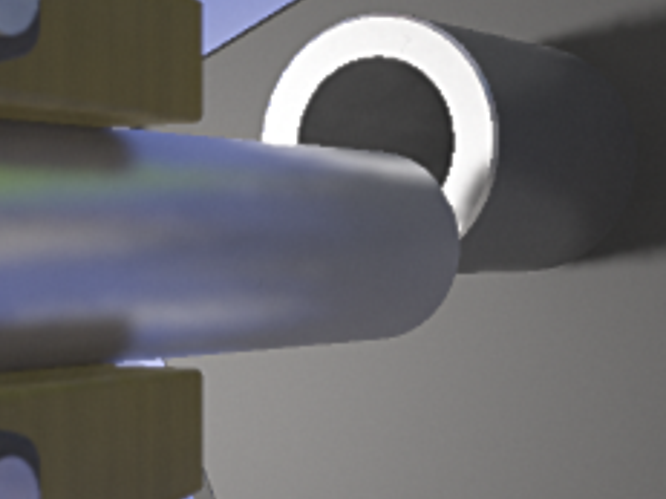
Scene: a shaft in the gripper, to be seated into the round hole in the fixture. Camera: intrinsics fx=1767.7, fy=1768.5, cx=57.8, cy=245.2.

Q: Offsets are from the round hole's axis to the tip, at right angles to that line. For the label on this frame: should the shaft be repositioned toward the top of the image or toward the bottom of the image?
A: Top
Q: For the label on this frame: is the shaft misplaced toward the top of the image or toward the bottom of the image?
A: Bottom
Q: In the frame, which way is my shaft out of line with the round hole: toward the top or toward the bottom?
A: bottom
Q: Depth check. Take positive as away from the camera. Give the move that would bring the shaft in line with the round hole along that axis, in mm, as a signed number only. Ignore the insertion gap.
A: +6.0
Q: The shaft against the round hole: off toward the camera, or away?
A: toward the camera
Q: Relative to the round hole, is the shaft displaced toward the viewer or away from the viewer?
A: Toward the viewer
